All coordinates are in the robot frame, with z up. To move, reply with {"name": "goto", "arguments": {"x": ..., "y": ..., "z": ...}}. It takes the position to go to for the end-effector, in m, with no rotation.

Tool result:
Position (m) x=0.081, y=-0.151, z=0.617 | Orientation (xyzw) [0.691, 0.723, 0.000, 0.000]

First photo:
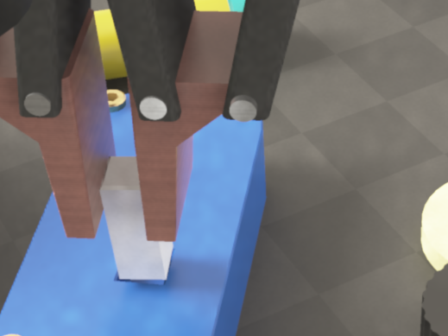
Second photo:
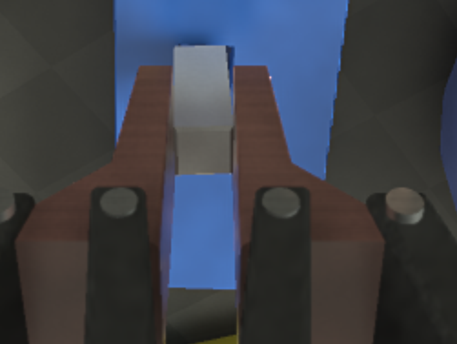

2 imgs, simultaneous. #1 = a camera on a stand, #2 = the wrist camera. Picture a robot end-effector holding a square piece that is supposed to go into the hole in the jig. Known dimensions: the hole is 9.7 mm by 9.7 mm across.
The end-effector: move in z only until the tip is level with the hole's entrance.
{"name": "goto", "arguments": {"x": 0.081, "y": -0.151, "z": 0.615}}

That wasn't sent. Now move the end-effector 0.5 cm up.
{"name": "goto", "arguments": {"x": 0.081, "y": -0.151, "z": 0.622}}

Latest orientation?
[0.691, 0.723, 0.000, 0.000]
